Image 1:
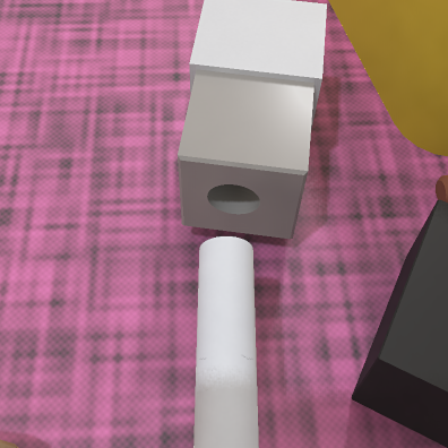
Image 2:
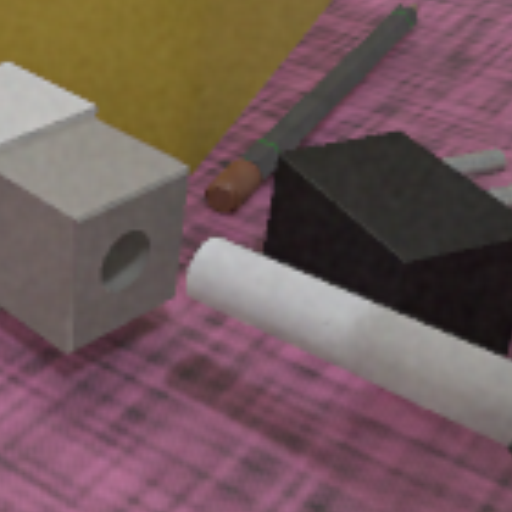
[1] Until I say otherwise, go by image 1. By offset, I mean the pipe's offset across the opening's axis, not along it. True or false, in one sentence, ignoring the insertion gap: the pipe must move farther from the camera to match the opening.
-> True, it must move farther from the camera.

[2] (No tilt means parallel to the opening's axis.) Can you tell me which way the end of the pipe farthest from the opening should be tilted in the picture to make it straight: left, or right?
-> Left

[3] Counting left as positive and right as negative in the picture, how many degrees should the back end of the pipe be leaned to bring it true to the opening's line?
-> 7°

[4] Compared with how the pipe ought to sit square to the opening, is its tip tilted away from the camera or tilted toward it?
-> Away from the camera

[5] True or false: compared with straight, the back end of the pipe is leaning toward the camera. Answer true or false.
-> true

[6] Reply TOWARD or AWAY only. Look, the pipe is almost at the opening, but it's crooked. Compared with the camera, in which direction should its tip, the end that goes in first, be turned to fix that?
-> TOWARD
